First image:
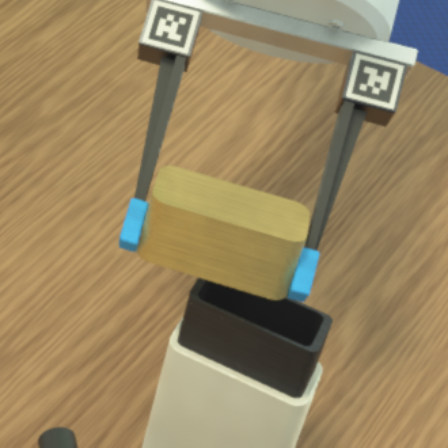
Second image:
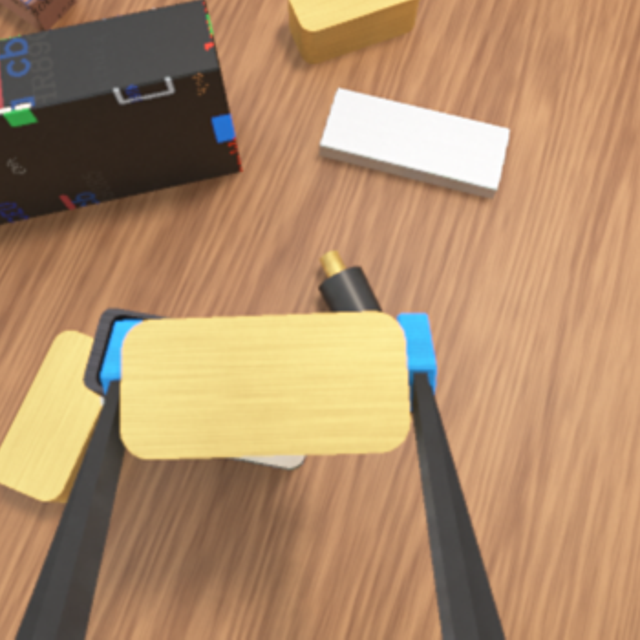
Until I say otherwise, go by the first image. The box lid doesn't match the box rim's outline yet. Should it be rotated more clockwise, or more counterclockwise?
It should be rotated more clockwise.

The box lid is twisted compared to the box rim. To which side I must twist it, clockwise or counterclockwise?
Clockwise

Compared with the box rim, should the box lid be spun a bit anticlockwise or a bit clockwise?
clockwise

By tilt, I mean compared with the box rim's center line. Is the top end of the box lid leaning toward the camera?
No

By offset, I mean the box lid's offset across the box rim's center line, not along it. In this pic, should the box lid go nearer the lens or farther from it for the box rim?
Nearer

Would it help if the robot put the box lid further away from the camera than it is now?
No

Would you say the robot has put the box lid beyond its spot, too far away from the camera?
Yes

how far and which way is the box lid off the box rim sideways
17.9 mm left
